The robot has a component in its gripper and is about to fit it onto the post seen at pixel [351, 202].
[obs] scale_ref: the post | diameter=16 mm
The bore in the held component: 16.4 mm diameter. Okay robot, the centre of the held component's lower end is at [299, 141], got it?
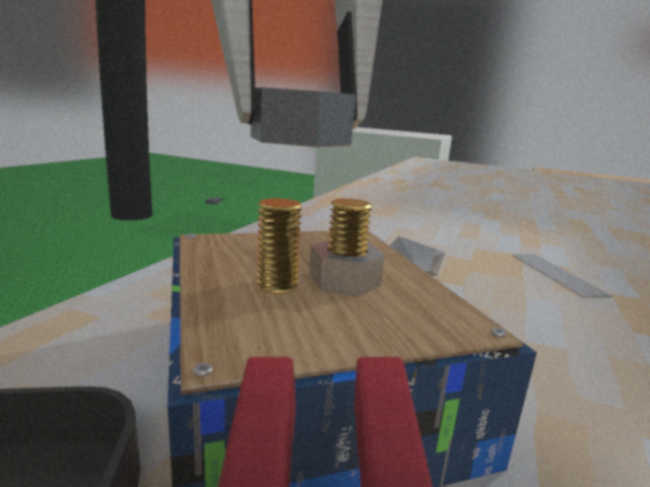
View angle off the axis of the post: 78 deg
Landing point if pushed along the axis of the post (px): [295, 223]
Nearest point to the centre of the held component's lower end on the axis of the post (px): [357, 137]
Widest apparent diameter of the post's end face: 38 px
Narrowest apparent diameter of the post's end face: 8 px
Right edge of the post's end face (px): [370, 203]

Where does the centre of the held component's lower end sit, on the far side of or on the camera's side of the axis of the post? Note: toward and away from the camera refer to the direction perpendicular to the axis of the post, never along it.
Camera's side
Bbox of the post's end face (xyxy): [332, 198, 370, 206]
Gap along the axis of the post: 24.3 mm
